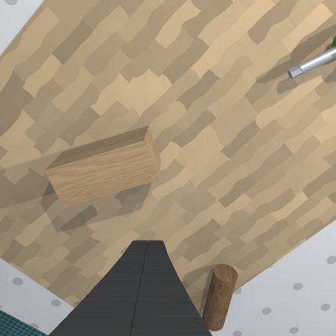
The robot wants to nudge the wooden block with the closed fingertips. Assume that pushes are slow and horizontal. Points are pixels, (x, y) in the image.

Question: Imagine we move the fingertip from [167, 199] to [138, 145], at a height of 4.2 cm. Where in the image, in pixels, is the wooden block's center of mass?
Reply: [107, 165]

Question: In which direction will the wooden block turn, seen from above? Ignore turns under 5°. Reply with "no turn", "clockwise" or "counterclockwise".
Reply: counterclockwise
